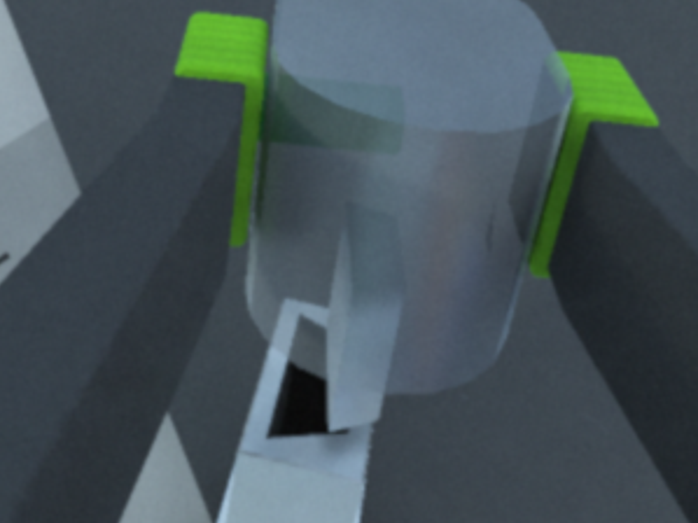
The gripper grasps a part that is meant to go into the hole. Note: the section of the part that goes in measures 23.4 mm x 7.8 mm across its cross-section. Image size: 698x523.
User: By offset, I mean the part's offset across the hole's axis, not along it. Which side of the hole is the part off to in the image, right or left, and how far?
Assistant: Right, 4.9 mm
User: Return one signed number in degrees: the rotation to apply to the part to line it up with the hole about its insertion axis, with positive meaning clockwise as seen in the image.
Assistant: 9
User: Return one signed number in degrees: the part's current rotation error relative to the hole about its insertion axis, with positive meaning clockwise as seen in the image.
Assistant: -9
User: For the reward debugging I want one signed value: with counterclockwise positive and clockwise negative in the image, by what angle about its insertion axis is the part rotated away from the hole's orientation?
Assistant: 9°
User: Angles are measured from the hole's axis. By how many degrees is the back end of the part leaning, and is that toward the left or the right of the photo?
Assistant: 2°, toward the left.
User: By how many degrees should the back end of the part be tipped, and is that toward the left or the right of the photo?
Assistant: 2°, toward the right.
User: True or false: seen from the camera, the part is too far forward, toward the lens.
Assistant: True
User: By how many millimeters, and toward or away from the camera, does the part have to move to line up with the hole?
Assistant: 1.5 mm away from the camera.
